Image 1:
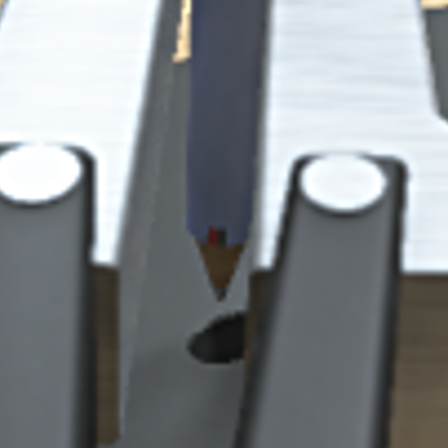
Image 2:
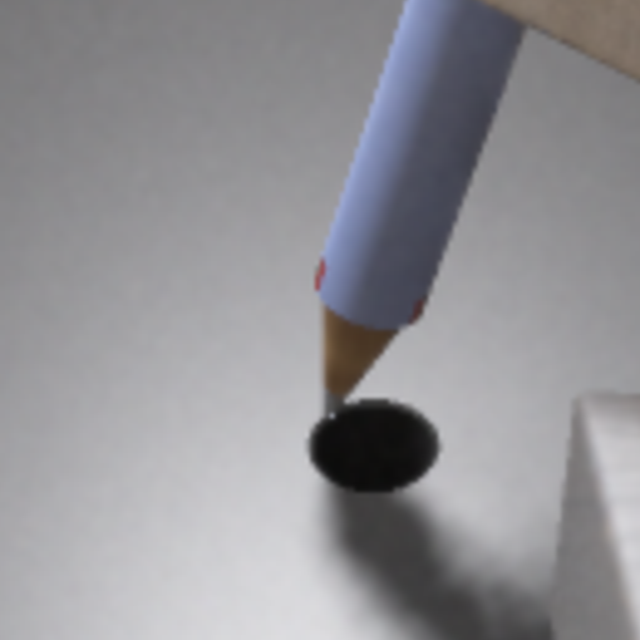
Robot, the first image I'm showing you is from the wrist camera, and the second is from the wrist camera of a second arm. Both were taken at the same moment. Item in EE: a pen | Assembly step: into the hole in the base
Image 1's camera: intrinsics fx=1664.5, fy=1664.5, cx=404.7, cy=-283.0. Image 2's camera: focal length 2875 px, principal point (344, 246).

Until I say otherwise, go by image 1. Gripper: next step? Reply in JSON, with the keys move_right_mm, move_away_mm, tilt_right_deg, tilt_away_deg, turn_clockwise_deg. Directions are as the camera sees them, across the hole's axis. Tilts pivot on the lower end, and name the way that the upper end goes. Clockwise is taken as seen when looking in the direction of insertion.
{"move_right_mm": 0.2, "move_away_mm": -3.0, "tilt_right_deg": -11, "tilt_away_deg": 14, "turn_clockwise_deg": 0}
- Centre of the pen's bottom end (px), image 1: (220, 299)
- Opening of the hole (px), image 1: (231, 336)
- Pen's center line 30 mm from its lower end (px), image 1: (228, 39)
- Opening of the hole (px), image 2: (373, 445)
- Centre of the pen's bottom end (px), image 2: (327, 414)
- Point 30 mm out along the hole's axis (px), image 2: (369, 75)
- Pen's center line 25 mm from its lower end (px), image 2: (441, 89)
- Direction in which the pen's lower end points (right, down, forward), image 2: [-0.27, 0.79, 0.54]
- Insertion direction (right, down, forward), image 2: [0.01, 0.75, 0.67]
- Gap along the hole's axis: 2 mm
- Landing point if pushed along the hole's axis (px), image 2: (327, 439)
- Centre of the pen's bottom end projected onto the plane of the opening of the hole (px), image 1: (224, 321)
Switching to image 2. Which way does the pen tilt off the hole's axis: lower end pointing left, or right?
Left
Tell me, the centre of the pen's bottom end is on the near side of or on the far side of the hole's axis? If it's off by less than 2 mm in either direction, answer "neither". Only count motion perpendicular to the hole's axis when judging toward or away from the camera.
neither
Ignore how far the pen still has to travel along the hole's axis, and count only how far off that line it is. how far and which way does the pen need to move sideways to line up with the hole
3 mm right
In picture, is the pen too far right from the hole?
No
